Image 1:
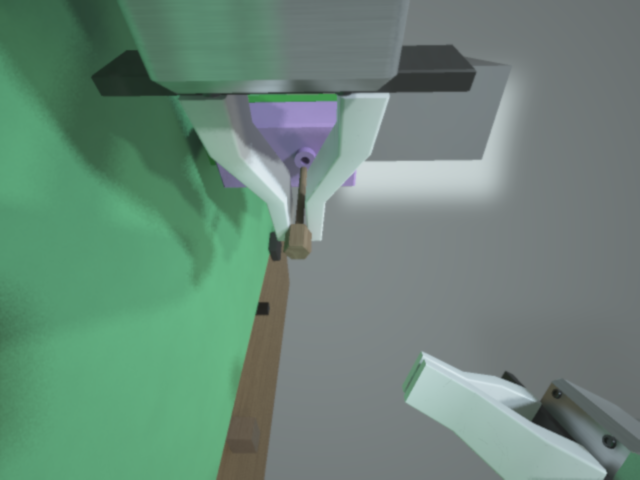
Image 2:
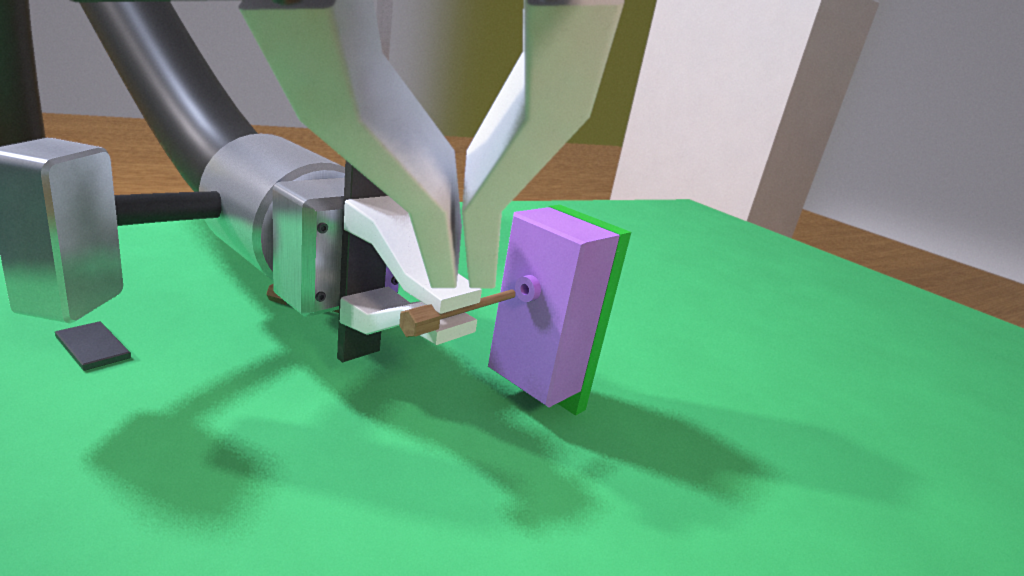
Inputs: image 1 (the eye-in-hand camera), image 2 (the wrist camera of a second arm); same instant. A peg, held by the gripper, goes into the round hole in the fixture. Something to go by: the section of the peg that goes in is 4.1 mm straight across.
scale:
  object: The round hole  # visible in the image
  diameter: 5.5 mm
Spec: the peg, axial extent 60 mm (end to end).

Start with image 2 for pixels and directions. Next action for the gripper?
It's lined up and straight, so slide it straight in.
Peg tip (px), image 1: [303, 169]
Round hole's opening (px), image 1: [305, 160]
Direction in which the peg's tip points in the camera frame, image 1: [0.01, -0.76, 0.65]
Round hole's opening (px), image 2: [524, 289]
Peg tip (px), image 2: [512, 293]
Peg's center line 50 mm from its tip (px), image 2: [427, 318]
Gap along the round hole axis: 8 mm
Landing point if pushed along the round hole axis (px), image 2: [524, 290]
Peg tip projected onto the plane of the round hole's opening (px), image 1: [304, 160]
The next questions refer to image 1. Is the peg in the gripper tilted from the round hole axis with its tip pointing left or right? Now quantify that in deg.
0°
